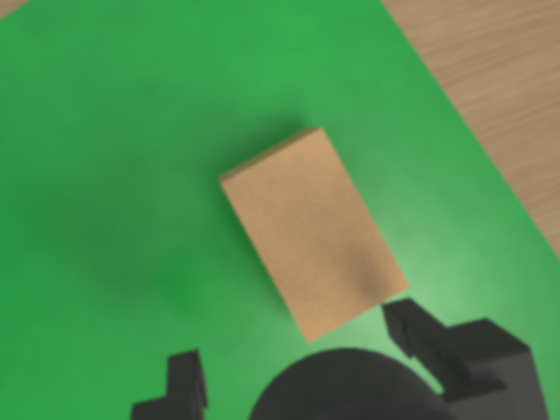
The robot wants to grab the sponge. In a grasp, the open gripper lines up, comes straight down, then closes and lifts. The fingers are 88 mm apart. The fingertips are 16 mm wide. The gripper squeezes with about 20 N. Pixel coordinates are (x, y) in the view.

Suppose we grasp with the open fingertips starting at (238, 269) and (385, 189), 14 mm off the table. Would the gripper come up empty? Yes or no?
No
